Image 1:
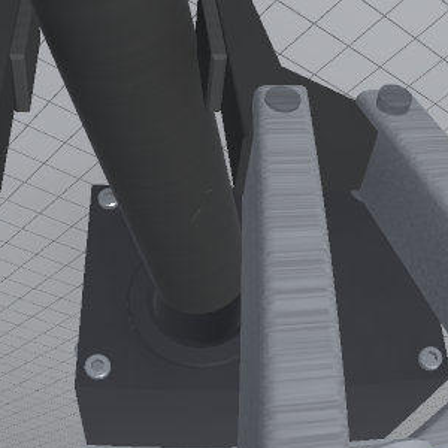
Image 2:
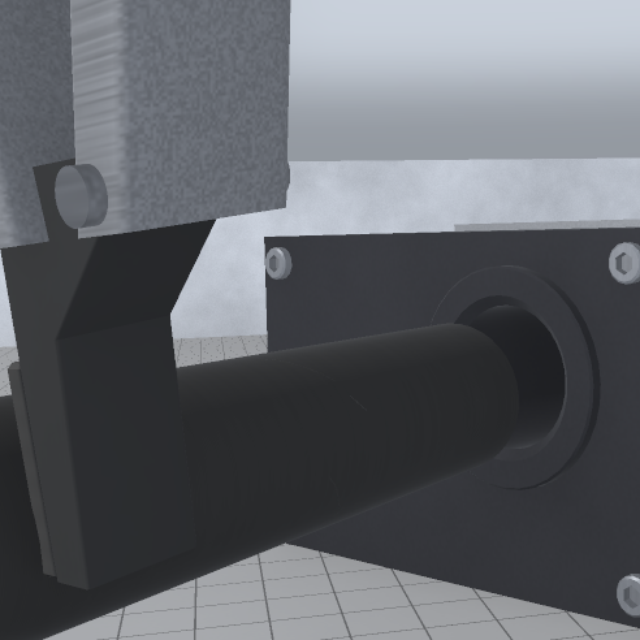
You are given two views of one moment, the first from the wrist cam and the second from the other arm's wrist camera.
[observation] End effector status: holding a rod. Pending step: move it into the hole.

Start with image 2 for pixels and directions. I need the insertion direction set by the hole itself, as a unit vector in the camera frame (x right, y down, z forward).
[0.64, -0.03, 0.76]
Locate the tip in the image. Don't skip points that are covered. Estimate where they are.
(459, 394)
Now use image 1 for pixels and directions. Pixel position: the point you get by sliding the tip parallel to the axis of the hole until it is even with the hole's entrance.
(198, 294)
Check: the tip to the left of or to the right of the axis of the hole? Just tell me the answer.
left
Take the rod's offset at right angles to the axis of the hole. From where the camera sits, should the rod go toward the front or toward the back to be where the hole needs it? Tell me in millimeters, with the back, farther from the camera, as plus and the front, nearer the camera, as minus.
-1.4 mm
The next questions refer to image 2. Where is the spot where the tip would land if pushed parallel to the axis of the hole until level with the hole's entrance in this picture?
(503, 386)
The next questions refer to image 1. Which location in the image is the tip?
(202, 274)
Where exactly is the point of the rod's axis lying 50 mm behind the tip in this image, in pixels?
(162, 156)
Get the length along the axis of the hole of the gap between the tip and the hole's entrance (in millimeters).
11.0 mm
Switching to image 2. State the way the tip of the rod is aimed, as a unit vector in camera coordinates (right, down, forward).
[0.45, -0.03, 0.89]
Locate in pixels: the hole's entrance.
(501, 378)
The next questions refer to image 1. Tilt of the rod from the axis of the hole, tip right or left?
right
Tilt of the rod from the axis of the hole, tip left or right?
right
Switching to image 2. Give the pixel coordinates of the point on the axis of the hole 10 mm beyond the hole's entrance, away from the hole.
(461, 385)
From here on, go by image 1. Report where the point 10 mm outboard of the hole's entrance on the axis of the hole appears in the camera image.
(203, 281)
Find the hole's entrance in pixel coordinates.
(200, 299)
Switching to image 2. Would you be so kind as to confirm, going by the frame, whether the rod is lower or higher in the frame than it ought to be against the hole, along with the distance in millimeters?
Lower, 1.5 mm
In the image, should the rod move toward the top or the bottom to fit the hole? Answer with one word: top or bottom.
top
